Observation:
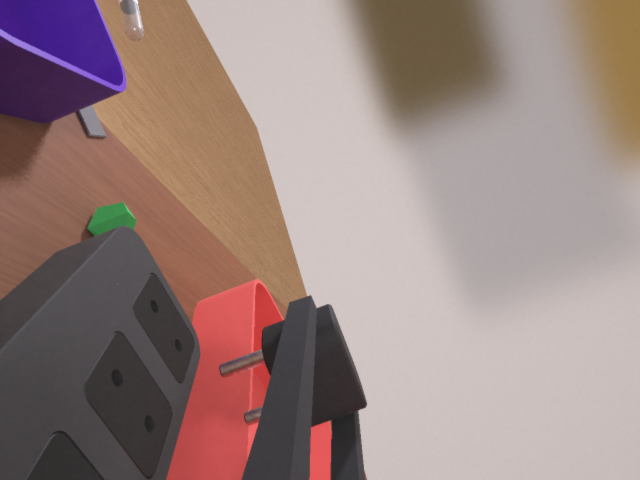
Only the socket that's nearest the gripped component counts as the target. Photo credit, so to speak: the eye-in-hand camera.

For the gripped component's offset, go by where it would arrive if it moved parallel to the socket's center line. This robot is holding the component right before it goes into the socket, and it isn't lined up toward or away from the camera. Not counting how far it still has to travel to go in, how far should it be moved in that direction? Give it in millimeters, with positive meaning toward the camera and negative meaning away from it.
+7 mm
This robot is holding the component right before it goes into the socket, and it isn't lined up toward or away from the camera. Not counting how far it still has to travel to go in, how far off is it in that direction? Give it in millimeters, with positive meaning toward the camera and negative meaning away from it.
-7 mm
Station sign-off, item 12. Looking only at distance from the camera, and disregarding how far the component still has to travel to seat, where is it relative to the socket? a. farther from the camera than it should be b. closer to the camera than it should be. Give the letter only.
a
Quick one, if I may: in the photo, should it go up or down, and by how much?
Up, 9 mm
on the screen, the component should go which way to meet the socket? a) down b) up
b
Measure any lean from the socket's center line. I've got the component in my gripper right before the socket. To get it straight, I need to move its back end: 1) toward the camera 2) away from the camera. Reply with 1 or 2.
1
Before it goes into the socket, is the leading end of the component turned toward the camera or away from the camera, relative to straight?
toward
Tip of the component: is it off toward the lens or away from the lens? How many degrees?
Toward the lens, 3°
